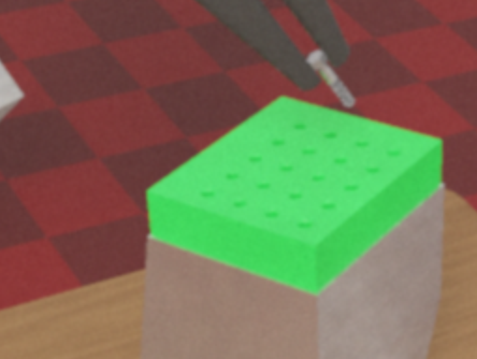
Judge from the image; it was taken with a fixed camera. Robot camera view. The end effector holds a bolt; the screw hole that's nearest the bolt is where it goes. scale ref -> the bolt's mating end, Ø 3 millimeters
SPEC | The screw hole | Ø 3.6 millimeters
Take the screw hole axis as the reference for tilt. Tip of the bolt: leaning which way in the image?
Right
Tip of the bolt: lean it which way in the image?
Left
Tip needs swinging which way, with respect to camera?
Toward the camera.
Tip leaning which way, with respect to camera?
Away from the camera.
